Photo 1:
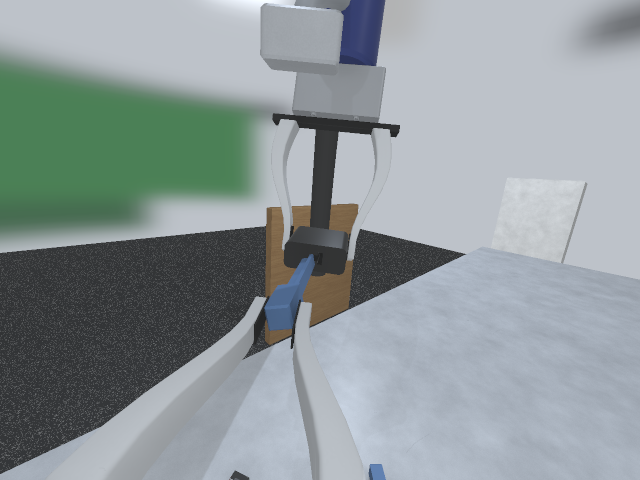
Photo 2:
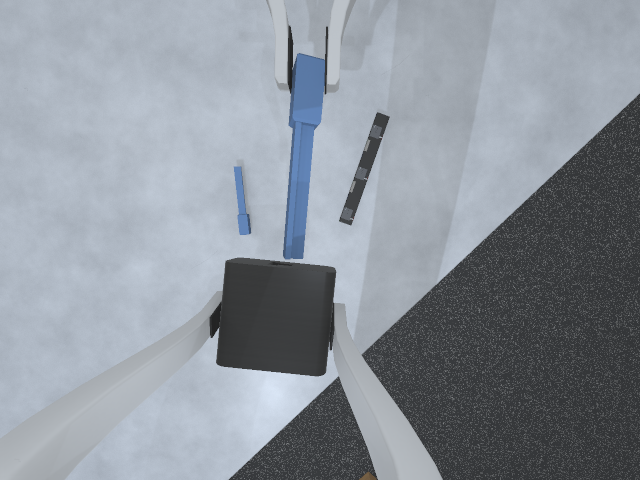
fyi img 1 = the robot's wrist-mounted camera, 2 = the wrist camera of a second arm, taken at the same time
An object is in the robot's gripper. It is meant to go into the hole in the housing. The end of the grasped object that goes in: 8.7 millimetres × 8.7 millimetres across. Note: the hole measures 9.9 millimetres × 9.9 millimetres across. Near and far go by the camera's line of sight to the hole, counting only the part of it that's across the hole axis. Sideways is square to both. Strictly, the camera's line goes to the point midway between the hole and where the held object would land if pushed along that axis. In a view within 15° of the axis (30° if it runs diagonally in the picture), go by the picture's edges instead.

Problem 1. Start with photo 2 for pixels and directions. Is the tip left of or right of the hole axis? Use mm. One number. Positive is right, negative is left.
5.2

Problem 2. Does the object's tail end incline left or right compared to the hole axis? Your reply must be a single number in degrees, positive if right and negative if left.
-1

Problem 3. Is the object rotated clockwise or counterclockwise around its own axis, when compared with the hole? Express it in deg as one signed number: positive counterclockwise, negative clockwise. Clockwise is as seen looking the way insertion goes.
16

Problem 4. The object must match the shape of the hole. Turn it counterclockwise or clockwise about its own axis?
Clockwise

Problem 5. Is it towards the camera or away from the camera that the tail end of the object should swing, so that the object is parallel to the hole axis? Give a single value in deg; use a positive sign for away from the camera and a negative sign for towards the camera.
5
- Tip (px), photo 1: [308, 260]
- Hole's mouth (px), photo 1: [315, 258]
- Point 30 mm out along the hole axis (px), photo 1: [309, 275]
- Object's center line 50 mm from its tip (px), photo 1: [294, 286]
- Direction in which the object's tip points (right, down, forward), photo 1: [0.11, -0.23, 0.97]
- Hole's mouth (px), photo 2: [281, 264]
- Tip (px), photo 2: [293, 257]
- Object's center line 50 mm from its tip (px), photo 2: [302, 147]
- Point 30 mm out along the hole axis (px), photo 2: [287, 199]
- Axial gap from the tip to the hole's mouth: 3.3 mm
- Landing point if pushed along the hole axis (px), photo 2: [292, 265]
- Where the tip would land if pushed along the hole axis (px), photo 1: [309, 258]

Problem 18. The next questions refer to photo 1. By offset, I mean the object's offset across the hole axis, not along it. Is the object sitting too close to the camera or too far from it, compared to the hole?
Too far

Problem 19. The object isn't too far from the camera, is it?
Yes, it is.

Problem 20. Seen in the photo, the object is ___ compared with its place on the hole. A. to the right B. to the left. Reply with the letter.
B

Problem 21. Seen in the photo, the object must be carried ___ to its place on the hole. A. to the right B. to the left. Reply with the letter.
A
